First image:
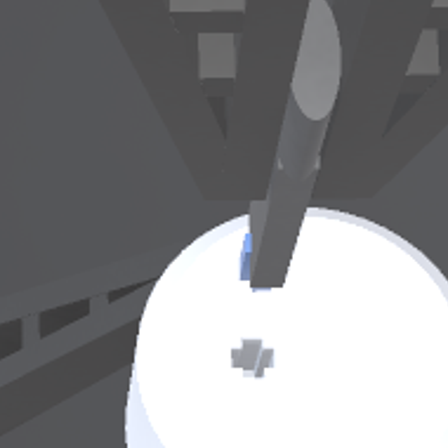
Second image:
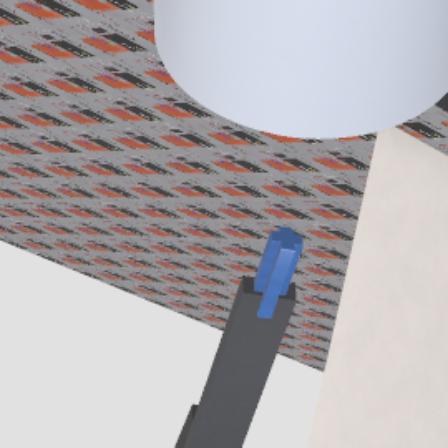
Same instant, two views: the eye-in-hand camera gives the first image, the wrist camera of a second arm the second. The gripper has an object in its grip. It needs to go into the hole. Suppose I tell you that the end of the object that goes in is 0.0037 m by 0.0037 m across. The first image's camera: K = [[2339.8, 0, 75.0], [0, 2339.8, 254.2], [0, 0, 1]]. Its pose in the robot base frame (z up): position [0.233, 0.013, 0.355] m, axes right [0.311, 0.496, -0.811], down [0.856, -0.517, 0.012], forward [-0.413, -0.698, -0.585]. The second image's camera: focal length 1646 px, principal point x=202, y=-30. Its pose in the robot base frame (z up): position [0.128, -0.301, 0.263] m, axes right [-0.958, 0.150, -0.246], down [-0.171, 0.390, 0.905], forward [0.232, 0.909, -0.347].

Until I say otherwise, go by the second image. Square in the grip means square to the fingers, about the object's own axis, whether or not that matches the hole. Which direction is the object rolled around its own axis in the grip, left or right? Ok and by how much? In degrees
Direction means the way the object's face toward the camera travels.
0 degrees

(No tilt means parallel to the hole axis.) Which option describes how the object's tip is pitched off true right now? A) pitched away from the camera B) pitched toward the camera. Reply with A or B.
A

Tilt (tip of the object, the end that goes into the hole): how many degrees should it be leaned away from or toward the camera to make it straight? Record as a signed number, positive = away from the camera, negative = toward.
-5°

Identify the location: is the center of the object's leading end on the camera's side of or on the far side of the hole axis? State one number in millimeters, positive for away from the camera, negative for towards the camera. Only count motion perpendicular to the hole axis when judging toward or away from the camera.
-2.0

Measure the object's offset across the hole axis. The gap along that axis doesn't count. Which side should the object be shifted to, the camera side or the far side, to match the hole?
The far side, 2.0 mm.

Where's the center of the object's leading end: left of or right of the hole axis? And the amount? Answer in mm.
Left, 1.0 mm

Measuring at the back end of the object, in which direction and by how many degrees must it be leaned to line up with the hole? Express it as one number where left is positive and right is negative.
-12°
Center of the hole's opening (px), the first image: x=253, y=357
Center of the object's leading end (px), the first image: x=260, y=271
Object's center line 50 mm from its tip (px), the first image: x=301, y=108
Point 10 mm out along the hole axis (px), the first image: x=264, y=315
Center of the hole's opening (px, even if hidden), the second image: x=307, y=78
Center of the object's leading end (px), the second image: x=287, y=238
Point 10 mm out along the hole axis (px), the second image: x=302, y=147
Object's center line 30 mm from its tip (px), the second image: x=225, y=412
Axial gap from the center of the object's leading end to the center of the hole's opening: 22.4 mm
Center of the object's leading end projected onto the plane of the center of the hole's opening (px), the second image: x=297, y=90
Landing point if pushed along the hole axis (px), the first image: x=234, y=369

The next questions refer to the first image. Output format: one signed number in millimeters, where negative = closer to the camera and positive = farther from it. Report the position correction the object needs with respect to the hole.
1.7

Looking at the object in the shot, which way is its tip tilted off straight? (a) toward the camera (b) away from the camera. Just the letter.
b
